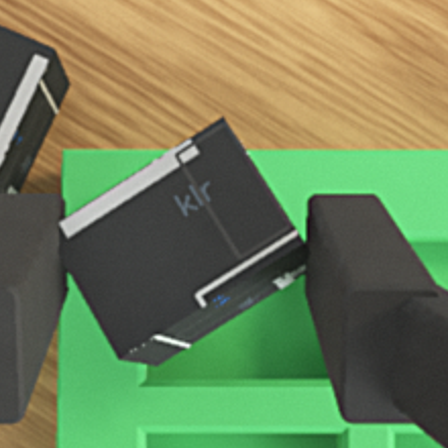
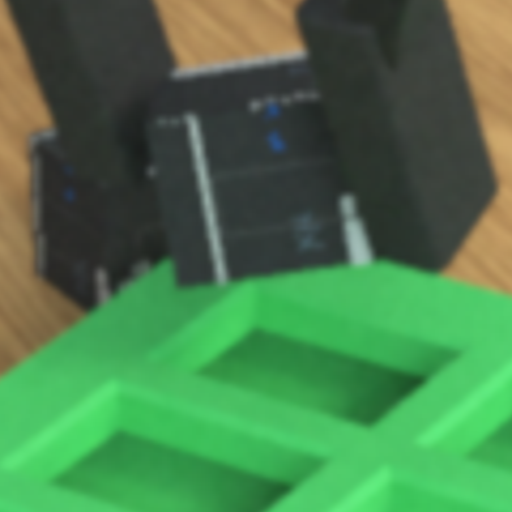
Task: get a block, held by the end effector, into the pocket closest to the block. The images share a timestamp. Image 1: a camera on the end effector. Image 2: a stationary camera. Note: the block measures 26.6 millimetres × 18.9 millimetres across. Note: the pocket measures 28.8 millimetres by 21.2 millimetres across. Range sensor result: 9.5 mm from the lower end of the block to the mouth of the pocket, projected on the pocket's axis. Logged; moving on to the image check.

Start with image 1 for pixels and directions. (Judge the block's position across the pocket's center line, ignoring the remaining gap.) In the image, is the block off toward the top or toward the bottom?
Top
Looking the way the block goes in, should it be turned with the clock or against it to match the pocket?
With it
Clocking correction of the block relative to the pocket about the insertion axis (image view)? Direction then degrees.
CW 31 deg
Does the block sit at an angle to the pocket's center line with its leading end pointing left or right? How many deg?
right, 11°
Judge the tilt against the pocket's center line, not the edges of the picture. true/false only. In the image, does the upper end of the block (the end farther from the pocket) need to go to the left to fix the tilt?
false
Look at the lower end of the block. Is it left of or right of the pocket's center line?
left
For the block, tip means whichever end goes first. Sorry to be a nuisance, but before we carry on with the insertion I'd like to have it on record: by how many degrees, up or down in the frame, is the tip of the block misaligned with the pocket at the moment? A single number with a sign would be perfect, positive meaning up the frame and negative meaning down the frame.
-2°
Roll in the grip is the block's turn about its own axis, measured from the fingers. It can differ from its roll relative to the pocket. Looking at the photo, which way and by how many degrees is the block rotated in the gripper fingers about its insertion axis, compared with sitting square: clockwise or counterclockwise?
counterclockwise, 31°
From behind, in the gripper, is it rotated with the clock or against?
against
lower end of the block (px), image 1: (203, 258)
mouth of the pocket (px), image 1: (242, 307)
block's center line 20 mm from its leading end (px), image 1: (172, 237)
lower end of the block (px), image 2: (293, 245)
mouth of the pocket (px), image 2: (308, 350)
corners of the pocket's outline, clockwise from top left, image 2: (154, 356), (254, 283), (464, 344), (367, 422)
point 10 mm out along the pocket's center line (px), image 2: (307, 274)
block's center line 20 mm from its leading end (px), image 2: (265, 85)
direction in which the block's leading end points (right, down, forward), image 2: [0.21, 0.93, 0.30]
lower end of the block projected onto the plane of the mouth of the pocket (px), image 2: (295, 315)
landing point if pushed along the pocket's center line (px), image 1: (203, 265)
